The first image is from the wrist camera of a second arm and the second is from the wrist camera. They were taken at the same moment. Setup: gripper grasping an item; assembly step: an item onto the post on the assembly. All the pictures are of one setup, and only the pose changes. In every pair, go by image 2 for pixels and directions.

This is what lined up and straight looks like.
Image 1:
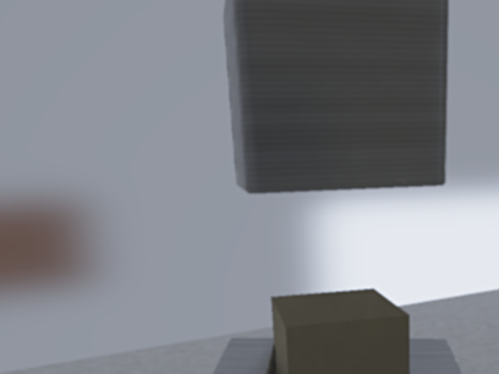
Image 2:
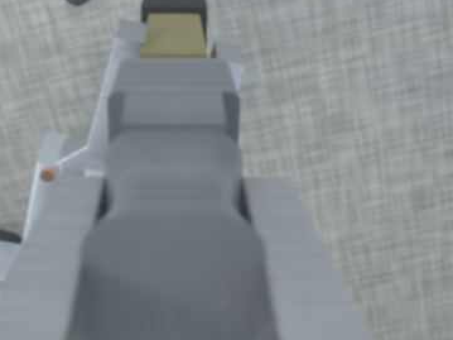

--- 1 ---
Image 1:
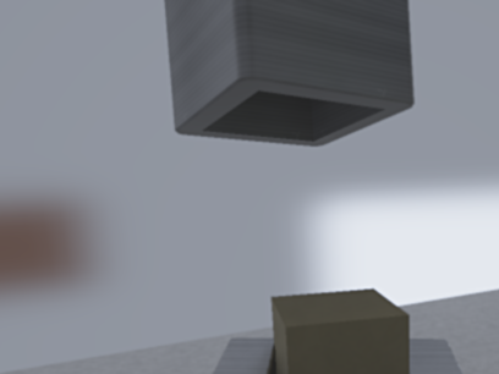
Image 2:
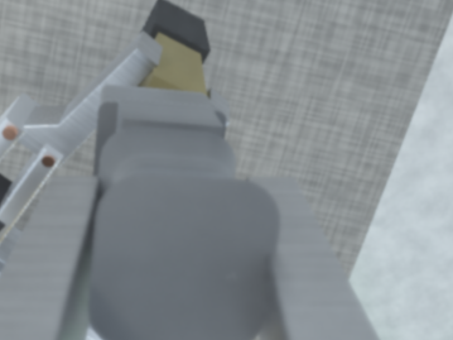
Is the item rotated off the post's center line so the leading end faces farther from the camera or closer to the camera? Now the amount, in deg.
11 deg farther
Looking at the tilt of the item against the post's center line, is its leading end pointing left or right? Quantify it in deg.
5 deg left
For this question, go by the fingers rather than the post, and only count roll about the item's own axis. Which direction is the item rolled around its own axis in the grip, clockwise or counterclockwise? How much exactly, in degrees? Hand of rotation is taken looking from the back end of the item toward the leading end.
6 deg clockwise
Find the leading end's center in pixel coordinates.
[149, 140]
